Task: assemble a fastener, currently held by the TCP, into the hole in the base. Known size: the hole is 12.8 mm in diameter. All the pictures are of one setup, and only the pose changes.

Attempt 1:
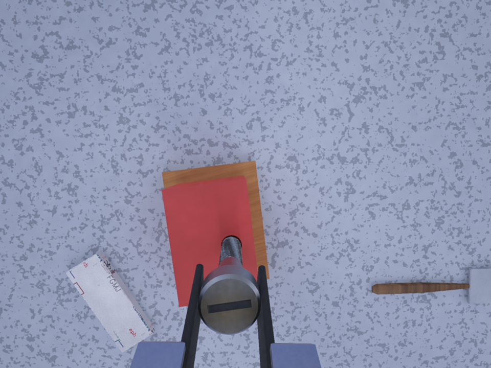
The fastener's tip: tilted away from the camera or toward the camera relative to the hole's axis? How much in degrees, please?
0.0°
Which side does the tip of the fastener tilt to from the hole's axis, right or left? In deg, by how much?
Left, 0.3°
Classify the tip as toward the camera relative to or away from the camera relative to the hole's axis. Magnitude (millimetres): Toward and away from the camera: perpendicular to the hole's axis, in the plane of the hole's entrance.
Away, 0.2 mm
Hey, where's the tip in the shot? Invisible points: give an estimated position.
(231, 245)
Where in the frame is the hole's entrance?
(231, 245)

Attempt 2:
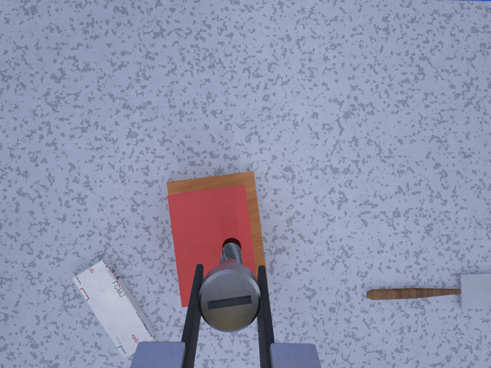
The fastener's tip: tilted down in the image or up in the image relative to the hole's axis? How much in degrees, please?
0.0°
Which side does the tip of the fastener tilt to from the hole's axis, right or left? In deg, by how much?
0.0°
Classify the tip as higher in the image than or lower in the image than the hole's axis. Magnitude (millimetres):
0.0 mm
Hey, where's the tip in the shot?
(231, 252)
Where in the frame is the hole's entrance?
(231, 247)

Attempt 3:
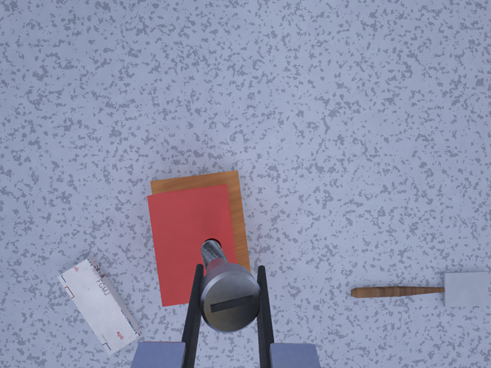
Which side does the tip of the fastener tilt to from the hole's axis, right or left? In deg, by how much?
Left, 11.1°
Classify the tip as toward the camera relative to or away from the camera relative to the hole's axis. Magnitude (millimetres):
Toward, 2.7 mm
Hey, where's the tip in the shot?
(210, 249)
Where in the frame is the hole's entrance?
(211, 247)

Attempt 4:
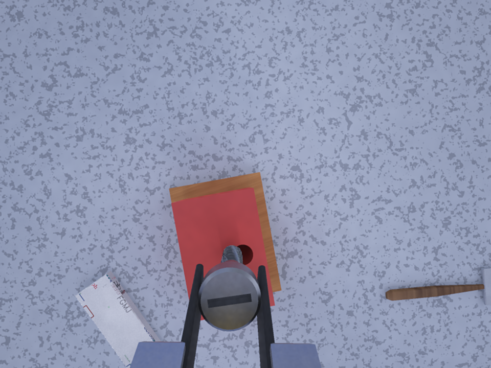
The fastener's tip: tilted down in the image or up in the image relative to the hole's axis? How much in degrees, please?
Down, 1.4°
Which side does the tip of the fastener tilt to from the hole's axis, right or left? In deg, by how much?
Right, 0.4°
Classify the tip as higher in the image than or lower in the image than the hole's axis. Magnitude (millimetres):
Higher, 0.3 mm
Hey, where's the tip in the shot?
(232, 254)
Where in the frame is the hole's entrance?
(242, 254)
